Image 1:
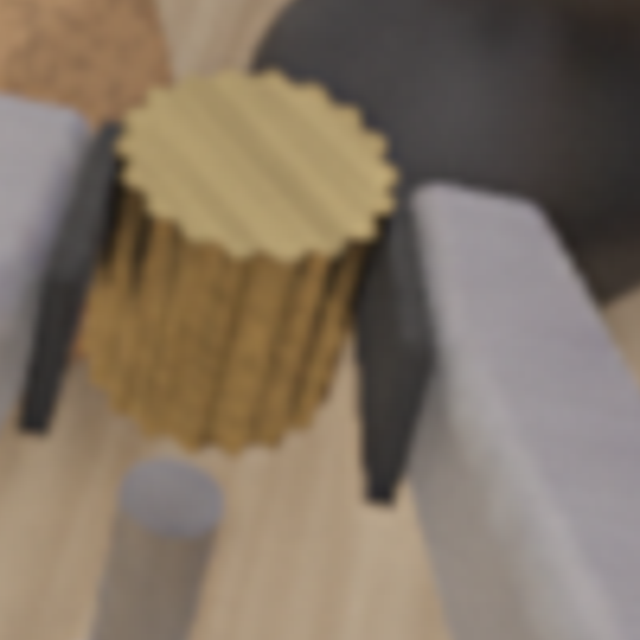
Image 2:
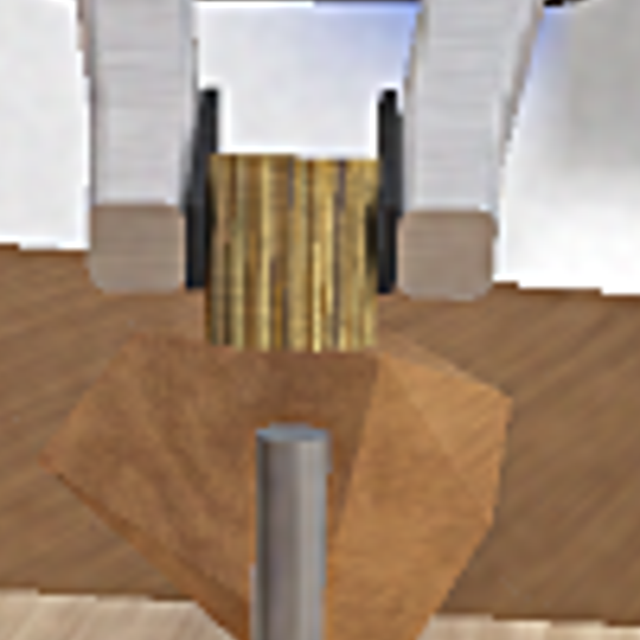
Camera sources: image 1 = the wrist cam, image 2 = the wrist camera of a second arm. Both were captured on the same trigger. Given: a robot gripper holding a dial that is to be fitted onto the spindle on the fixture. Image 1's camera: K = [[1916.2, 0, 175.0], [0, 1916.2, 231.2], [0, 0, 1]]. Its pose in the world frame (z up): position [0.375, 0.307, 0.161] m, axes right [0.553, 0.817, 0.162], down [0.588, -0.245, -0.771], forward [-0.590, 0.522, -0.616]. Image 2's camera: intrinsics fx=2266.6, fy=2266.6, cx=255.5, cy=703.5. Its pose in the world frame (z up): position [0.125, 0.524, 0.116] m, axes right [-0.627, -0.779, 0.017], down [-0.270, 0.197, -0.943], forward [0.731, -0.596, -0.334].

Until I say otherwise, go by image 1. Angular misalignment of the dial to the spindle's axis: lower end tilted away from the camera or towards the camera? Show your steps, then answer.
If it were straight, the dial would be seen about 49° from end-on
It's seen about 43° from end-on
Its back end leans 49 - 43 = 6° towards the camera, so its lower end points away from the camera
So: Away

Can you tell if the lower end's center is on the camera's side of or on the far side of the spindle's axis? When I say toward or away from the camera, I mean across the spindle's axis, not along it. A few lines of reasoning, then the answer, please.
Image 1: lower end at (209, 358), spindle at (172, 497)
Image 2: lower end at (289, 342), spindle at (292, 433)
Let g be the gap along the axis, d the offset away from image 1's camera, and s the offset to the right in image 1
s ≈ 0.3 mm
In image 1 it looks 9.9 mm out along the axis: 0.7 g + 0.72 d = 9.9
In image 2 it looks 9.3 mm out along the axis: 0.98 g - 0.22 d + 0.01 s = 9.3
Solving: g = 10.3 mm, d = 3.7 mm
So: Far side
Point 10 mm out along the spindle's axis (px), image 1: (196, 396)
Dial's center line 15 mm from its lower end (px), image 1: (247, 202)
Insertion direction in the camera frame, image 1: [-0.16, 0.77, 0.62]
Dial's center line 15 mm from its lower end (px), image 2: (293, 192)
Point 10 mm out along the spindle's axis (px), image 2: (294, 339)
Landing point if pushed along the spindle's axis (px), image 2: (287, 441)
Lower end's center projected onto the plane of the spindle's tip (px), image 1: (184, 462)

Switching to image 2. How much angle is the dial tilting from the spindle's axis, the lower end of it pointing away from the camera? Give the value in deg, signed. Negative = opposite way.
-5
